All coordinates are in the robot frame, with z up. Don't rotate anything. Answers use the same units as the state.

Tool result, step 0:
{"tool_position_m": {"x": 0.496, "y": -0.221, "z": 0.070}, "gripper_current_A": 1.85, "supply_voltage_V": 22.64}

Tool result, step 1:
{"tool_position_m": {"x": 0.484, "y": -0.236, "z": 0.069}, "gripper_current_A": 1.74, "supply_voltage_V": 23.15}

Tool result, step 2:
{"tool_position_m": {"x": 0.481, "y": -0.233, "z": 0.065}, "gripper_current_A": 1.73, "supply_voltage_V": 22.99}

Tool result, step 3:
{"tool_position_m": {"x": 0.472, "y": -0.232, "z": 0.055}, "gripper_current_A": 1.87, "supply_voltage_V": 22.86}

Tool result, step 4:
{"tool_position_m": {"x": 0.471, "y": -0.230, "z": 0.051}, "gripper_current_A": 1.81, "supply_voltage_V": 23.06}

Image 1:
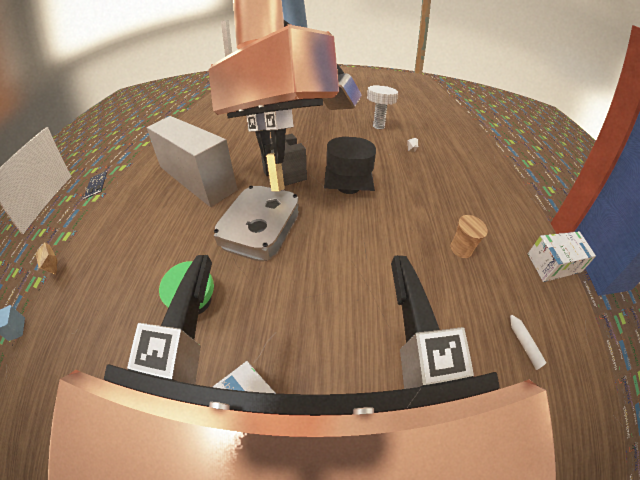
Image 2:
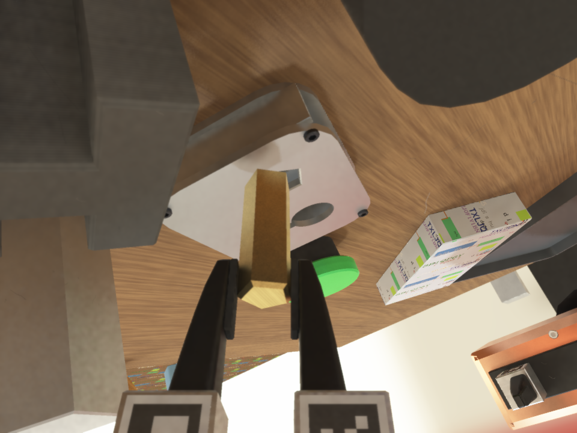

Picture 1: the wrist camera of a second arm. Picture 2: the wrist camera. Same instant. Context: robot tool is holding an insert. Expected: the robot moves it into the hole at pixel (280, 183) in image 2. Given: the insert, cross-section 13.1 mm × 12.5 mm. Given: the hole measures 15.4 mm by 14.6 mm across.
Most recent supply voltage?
23.06 V
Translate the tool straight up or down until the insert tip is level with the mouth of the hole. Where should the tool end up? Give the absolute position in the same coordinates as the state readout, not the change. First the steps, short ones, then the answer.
Now at {"x": 0.471, "y": -0.230, "z": 0.051}
Move by {"x": 0.000, "y": 0.000, "z": -0.006}
x: 0.471 + 0.000 = 0.471
y: -0.230 + 0.000 = -0.230
z: 0.051 - 0.006 = 0.045
So: {"x": 0.471, "y": -0.230, "z": 0.045}
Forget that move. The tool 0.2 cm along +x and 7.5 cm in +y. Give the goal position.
{"x": 0.473, "y": -0.155, "z": 0.051}
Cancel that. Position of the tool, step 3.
{"x": 0.472, "y": -0.232, "z": 0.055}
